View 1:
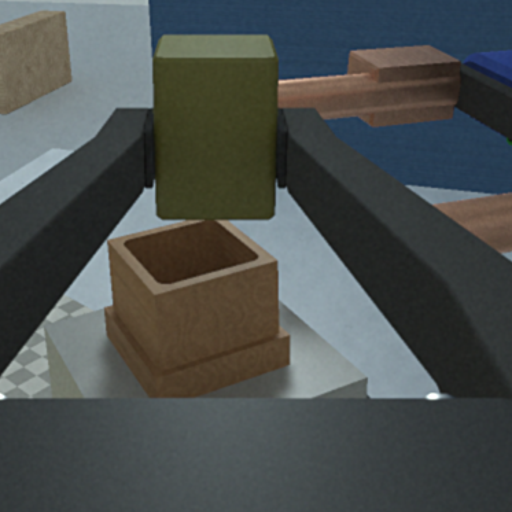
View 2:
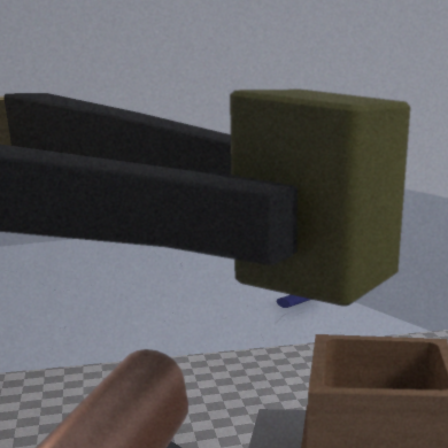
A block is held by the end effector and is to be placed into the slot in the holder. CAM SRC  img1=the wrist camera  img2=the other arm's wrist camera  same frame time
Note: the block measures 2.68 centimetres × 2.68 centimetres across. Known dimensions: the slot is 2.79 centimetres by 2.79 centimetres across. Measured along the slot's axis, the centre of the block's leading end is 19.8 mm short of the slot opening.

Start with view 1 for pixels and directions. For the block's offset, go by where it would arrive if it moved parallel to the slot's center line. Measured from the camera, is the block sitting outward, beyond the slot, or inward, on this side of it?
Inward

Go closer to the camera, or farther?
Farther.

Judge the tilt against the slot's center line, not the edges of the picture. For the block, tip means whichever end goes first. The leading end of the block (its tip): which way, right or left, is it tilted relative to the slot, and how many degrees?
Left, 2°

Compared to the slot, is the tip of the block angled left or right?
Left.

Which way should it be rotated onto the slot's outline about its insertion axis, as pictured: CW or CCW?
CCW

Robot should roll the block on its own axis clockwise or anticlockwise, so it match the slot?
anticlockwise

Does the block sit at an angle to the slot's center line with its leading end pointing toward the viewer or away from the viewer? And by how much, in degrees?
toward, 1 deg
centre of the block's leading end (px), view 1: (215, 199)
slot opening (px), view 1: (189, 249)
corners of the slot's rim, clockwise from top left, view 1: (120, 241), (213, 218), (262, 258), (160, 286)
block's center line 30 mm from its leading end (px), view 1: (215, 76)
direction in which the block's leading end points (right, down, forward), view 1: [0.00, 0.96, 0.29]
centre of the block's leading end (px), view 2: (320, 278)
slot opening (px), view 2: (385, 362)
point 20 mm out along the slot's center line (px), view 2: (391, 279)
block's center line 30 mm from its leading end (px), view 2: (324, 134)
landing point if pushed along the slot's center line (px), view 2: (318, 362)
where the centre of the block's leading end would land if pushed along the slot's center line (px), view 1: (218, 273)
